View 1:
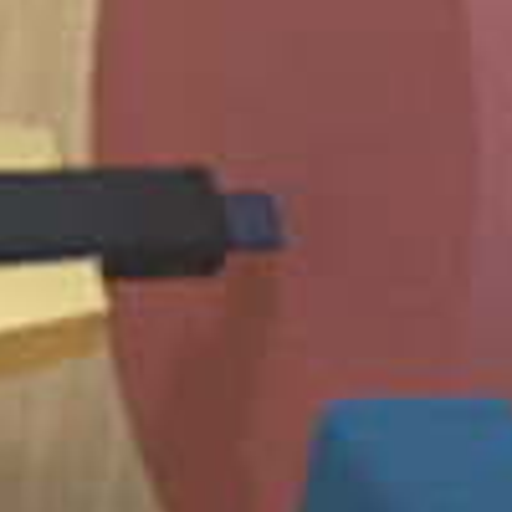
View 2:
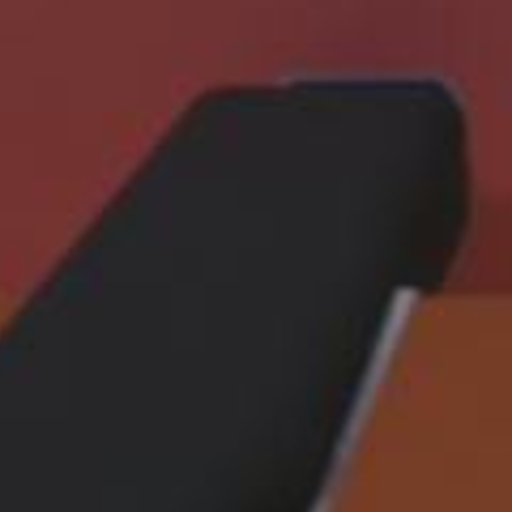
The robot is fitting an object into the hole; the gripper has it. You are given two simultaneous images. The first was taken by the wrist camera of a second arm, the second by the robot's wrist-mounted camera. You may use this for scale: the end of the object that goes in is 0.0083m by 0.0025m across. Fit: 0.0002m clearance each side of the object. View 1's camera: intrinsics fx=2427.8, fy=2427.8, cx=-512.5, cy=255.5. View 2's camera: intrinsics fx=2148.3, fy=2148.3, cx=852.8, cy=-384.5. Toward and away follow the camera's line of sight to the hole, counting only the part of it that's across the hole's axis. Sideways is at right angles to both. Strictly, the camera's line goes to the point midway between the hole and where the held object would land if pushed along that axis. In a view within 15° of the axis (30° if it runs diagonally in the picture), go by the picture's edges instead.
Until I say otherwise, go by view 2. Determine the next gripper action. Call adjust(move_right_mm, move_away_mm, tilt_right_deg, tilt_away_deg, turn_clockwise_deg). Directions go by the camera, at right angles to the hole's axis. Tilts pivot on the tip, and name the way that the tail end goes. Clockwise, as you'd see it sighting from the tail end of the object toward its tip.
adjust(0.0, 0.1, 0, 1, 0)
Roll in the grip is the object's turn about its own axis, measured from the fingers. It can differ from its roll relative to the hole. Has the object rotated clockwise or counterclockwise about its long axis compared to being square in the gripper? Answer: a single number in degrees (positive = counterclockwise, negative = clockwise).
0
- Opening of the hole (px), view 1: [272, 220]
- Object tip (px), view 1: [271, 220]
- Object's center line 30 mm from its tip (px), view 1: [15, 225]
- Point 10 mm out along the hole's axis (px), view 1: [187, 222]
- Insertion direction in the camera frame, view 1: [0.99, -0.03, 0.10]
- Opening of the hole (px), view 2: [365, 108]
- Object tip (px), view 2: [364, 108]
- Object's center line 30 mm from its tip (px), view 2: [166, 433]
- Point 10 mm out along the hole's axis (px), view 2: [313, 195]
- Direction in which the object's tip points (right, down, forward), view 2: [0.00, -0.14, 0.99]
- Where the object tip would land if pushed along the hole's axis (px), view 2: [365, 106]
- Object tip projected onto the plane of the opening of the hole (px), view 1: [272, 220]
